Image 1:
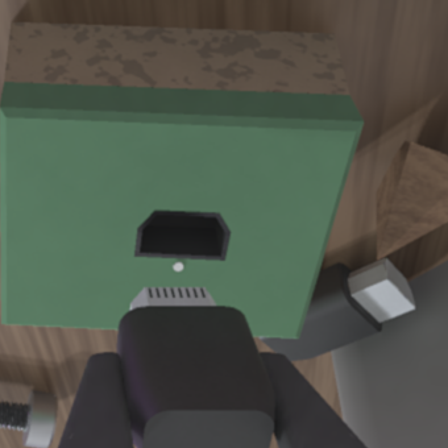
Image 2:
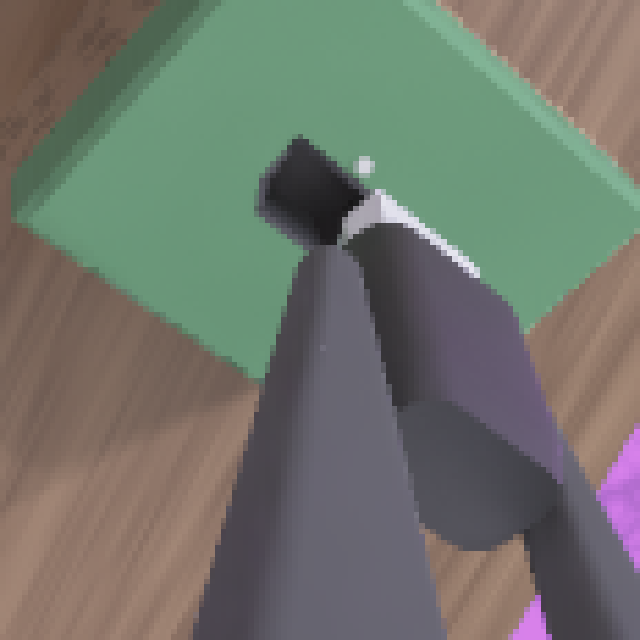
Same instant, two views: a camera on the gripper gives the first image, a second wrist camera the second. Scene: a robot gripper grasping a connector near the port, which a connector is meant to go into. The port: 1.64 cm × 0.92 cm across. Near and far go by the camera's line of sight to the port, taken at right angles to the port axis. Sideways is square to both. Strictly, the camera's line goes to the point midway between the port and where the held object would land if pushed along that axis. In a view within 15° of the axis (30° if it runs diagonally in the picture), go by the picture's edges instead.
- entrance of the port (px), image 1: (183, 235)
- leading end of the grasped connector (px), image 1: (172, 306)
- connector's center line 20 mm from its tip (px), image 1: (189, 371)
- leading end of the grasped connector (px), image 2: (399, 252)
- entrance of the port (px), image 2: (321, 208)
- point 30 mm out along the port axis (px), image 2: (378, 347)
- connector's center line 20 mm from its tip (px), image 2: (426, 361)
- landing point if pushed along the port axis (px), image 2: (368, 186)
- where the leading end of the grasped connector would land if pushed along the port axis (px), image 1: (166, 258)
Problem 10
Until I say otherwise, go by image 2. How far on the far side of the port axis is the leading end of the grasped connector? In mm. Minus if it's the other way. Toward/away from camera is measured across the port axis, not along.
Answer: 0.0
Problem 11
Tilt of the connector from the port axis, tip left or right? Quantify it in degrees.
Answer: 7° right
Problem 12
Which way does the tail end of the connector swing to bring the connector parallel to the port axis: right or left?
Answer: right
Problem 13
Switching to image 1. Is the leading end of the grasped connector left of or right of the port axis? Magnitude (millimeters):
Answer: 3.8 mm left
